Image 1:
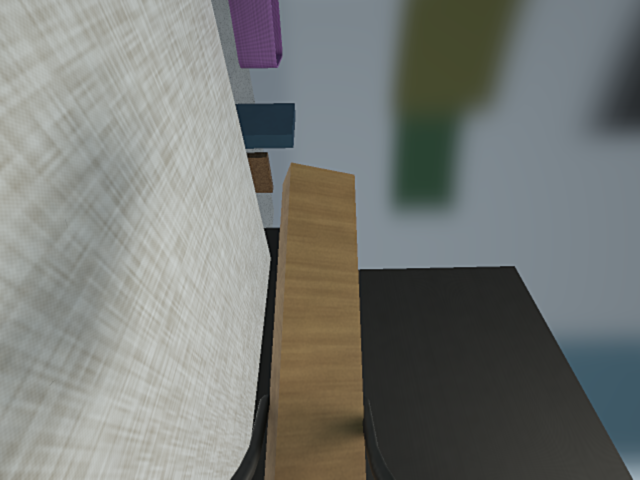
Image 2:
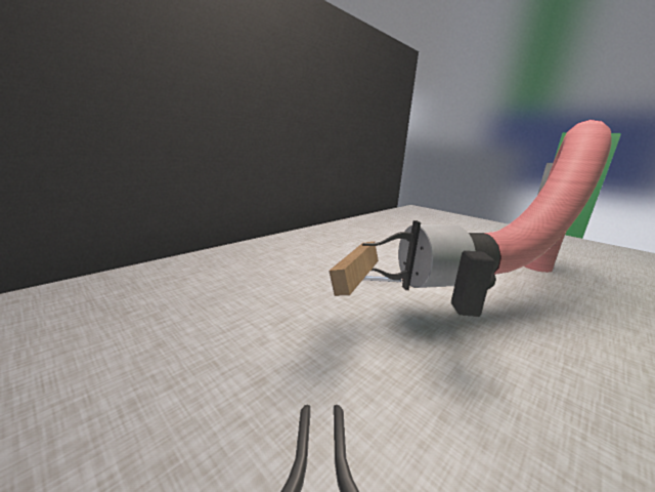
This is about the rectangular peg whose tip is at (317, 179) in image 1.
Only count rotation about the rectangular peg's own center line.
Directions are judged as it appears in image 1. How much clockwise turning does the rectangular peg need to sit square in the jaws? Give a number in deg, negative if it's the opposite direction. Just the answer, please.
-18
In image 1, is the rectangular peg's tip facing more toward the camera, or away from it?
away
